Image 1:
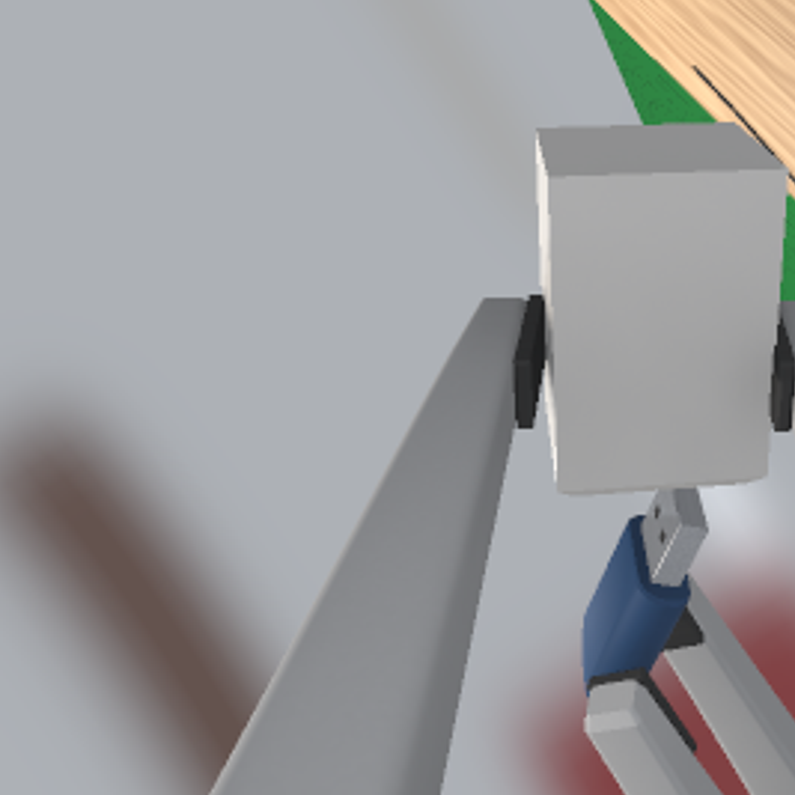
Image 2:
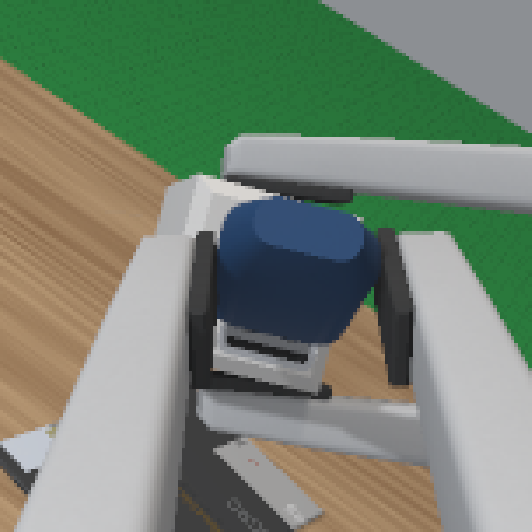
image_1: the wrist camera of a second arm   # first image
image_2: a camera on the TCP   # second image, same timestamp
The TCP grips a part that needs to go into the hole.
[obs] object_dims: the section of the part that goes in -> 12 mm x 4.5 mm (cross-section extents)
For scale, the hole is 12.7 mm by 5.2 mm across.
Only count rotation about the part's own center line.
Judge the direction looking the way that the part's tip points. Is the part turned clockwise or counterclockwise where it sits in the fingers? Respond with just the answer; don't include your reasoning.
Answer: clockwise
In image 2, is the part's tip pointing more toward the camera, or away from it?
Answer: away
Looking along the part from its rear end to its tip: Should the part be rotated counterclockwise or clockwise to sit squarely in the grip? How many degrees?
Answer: 13° counterclockwise
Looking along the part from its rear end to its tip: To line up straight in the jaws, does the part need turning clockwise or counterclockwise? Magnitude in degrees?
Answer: 13° counterclockwise
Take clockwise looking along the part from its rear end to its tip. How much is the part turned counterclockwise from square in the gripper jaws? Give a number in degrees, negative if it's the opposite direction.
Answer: -13
